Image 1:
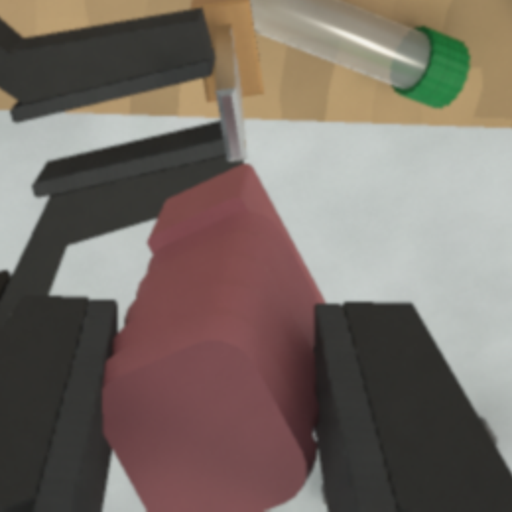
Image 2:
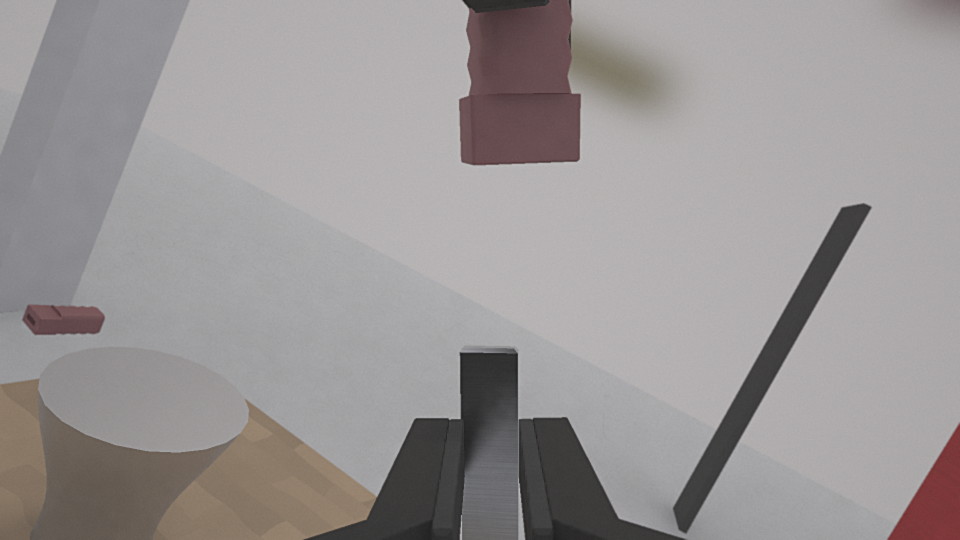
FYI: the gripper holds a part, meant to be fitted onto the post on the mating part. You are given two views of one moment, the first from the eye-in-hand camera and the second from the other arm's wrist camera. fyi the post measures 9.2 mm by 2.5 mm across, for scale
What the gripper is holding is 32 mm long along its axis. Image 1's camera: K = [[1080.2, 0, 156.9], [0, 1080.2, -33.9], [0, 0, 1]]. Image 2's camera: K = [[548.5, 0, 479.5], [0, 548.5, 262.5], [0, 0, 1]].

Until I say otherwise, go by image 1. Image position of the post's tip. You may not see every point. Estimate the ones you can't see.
[231, 126]
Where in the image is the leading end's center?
[245, 253]
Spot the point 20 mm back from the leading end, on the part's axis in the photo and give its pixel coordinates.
[220, 355]
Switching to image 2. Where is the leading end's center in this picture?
[518, 162]
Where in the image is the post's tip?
[489, 346]
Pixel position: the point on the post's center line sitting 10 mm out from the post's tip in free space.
[488, 284]
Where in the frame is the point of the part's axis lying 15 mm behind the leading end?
[517, 58]
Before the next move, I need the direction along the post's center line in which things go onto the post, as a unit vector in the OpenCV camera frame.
[0.01, 0.99, 0.11]
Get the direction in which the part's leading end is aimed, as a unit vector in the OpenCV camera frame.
[0.03, 0.97, 0.23]
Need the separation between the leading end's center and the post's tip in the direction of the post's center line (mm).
28.9
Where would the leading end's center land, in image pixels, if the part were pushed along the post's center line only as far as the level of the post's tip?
[518, 347]
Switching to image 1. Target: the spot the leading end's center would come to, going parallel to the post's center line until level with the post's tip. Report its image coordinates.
[239, 162]
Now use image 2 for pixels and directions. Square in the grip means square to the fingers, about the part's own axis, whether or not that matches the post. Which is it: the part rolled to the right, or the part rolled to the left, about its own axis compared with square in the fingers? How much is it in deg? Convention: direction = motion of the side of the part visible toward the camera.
28° right
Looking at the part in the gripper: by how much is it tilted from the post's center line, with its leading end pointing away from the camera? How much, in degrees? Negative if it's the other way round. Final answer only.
7
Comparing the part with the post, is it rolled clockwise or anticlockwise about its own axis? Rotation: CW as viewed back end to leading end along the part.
Anticlockwise
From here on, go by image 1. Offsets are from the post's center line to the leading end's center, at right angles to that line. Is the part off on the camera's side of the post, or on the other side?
the other side
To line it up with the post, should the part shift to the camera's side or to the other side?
the camera's side
